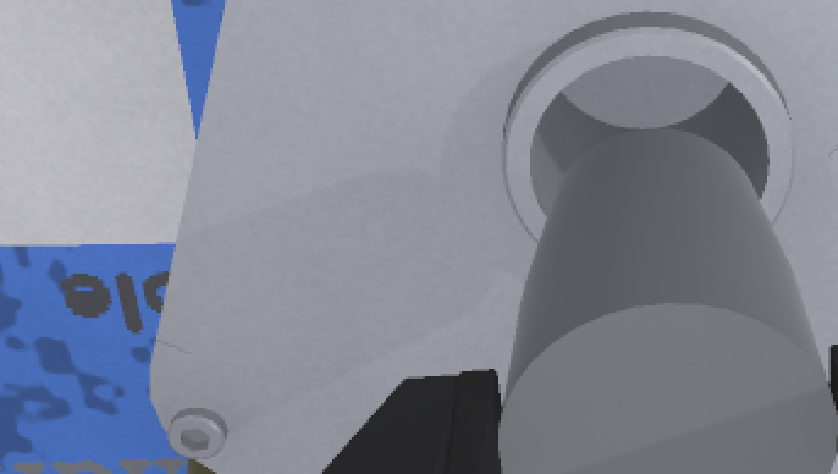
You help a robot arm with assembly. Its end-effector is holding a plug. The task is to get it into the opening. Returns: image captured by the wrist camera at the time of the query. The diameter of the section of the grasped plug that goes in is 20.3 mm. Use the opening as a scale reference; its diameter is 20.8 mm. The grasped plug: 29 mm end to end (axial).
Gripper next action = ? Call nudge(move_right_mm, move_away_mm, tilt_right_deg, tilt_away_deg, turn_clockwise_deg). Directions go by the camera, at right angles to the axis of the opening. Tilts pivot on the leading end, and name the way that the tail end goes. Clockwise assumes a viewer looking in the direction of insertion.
nudge(-0.1, 0.0, 0, 0, 0)

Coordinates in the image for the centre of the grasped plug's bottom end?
[655, 221]

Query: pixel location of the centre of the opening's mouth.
[650, 166]

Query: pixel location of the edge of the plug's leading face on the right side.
[758, 215]

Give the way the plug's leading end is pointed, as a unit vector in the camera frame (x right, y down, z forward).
[-0.09, -0.50, 0.86]

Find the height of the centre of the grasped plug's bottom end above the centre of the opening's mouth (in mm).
9.8 mm

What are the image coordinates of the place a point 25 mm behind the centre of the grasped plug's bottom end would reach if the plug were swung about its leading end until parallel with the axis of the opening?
[667, 411]

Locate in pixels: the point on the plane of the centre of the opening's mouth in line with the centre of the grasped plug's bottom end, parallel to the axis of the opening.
[651, 165]
